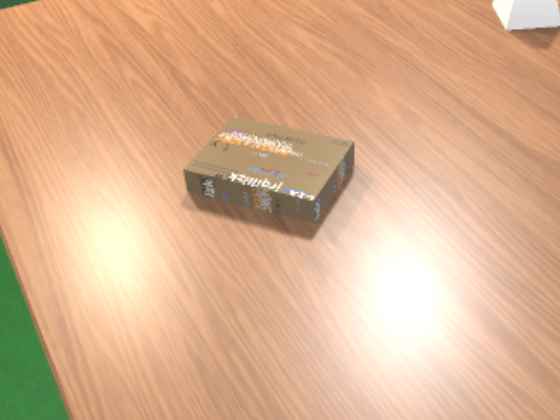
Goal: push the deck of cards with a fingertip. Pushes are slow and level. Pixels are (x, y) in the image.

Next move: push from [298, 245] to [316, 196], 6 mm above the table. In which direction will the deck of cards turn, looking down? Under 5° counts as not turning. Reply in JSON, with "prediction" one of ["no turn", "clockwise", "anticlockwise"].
{"prediction": "anticlockwise"}
